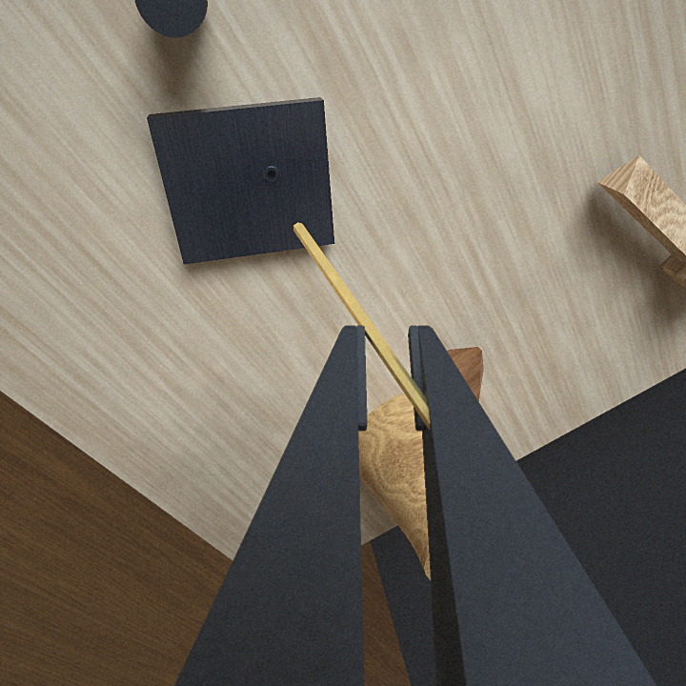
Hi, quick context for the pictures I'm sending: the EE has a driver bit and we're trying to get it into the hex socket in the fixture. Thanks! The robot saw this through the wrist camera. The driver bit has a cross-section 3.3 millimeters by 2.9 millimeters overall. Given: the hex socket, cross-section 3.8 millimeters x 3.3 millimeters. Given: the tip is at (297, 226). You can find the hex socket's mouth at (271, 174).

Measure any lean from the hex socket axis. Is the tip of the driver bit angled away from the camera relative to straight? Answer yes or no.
no
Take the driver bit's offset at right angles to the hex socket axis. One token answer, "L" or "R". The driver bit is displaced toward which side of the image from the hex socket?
R
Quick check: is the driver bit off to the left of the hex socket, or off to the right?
It's off to the right.
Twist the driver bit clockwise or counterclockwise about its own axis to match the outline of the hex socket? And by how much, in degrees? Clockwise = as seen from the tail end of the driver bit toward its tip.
Can't tell exactly from this view: probably between 10 degrees clockwise and 19 degrees counterclockwise. I'd look again from closer, or from another side.
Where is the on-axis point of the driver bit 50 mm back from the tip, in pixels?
(375, 338)
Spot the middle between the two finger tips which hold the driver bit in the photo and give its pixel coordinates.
(386, 329)
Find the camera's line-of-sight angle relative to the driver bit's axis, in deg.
41 degrees
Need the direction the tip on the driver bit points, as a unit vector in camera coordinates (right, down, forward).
[-0.44, -0.69, 0.58]
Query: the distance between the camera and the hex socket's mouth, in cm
22.1 cm
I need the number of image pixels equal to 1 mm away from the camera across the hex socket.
2.6
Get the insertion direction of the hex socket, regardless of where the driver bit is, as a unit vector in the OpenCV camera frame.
[-0.20, -0.53, 0.83]
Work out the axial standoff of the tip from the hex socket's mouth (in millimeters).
61 mm
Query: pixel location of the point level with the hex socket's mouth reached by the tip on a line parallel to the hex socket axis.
(278, 174)
